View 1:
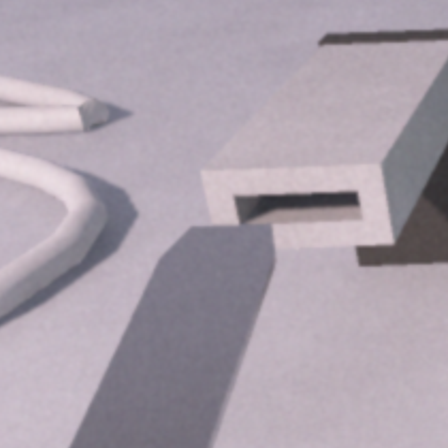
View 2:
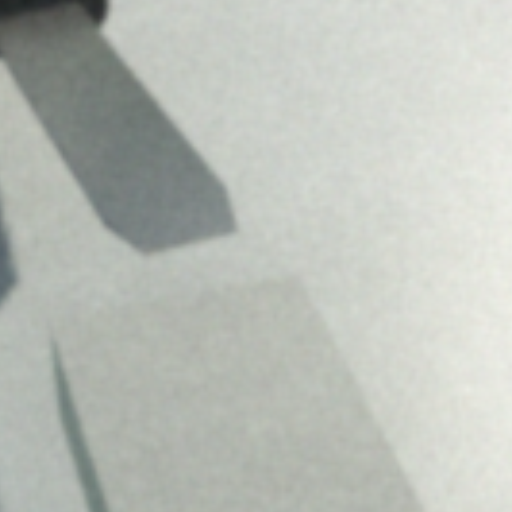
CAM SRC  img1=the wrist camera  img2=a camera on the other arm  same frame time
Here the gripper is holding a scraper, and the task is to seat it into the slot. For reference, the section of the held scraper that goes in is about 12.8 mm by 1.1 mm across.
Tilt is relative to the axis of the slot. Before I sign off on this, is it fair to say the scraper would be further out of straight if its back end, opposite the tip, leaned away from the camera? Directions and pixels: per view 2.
Yes
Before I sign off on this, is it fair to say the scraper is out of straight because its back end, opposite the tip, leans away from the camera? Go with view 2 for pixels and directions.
Yes
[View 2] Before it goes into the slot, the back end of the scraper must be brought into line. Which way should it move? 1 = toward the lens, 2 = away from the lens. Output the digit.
1
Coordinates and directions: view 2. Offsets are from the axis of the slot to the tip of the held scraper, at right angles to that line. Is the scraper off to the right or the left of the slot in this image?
The right
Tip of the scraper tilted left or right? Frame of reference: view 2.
Right
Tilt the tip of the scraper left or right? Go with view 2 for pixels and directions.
Left
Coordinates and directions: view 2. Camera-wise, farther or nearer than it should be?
Nearer
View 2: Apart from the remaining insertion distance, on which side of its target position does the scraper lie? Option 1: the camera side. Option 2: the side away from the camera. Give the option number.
1
